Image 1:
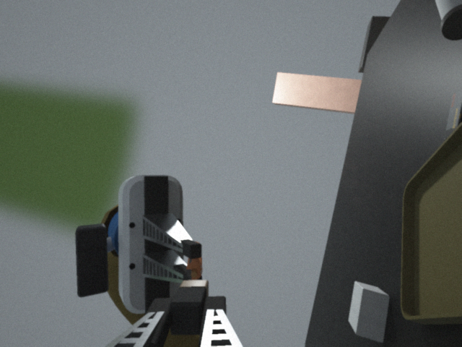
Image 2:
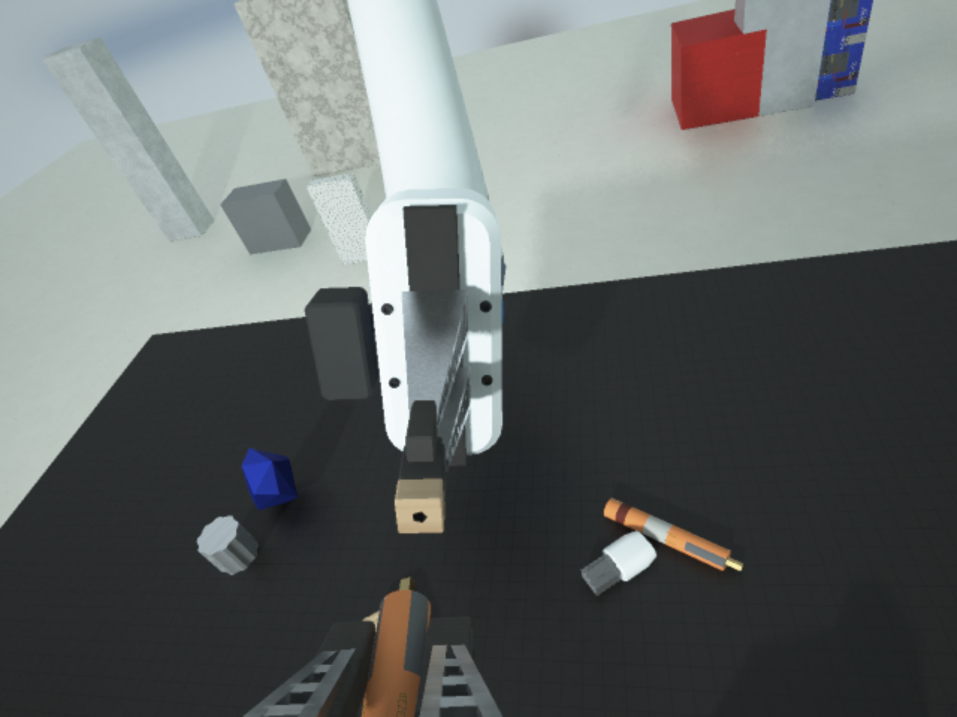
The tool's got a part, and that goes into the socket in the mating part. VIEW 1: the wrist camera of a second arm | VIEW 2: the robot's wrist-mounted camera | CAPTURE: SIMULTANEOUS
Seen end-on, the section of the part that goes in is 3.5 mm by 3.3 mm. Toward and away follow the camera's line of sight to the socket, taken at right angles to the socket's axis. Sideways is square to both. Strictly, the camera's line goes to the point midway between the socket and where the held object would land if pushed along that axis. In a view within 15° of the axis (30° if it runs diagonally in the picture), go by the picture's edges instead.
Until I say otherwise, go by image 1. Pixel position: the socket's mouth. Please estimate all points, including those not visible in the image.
(195, 293)

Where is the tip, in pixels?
(194, 274)

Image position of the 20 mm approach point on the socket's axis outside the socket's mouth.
(201, 277)

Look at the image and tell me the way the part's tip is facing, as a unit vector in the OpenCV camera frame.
[0.11, -0.06, -0.99]

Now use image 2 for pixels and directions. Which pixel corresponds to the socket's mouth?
(419, 517)

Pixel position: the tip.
(408, 583)

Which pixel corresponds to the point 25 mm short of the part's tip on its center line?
(396, 687)

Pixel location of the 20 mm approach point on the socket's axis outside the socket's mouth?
(413, 581)

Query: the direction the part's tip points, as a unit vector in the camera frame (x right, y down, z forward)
[-0.03, -0.35, 0.94]

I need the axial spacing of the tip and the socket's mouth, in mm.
24.3 mm

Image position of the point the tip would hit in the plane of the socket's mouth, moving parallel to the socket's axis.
(417, 503)

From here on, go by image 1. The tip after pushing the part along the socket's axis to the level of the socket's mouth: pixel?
(185, 292)

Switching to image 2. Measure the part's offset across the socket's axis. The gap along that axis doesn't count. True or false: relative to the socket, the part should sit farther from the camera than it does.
True

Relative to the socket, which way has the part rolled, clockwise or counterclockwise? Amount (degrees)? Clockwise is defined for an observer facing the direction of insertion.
Unclear from this view: probably between 7° clockwise and 24° counterclockwise. I'd look again from closer, or from another side.

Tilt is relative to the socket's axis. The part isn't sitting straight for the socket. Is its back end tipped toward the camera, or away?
Toward

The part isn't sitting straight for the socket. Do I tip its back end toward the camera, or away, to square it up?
Away

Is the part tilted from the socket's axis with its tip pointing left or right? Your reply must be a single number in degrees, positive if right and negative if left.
0
